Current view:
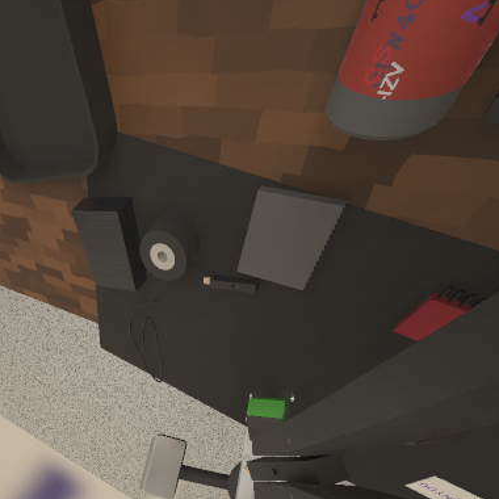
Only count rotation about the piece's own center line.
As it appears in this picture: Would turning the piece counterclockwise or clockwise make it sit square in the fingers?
Clockwise
